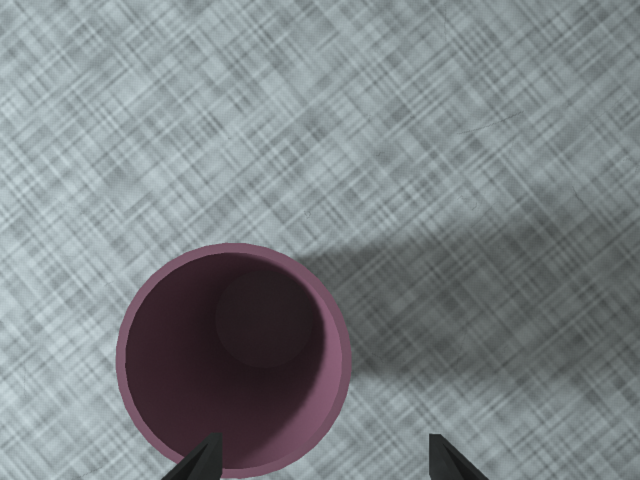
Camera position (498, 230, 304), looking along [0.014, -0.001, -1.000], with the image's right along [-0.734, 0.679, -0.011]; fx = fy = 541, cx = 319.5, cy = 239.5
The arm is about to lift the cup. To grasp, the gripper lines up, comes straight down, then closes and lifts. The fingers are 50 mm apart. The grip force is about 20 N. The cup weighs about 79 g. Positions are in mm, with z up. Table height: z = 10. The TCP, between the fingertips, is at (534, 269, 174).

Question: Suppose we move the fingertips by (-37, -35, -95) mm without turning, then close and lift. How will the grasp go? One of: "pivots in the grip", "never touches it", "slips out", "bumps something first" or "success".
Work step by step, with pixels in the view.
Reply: Open fingertips: (274, 239) and (394, 239)
Their height above the table: 69 mm
Way in: a finger hits the cup at (264, 253).
Answer: bumps something first
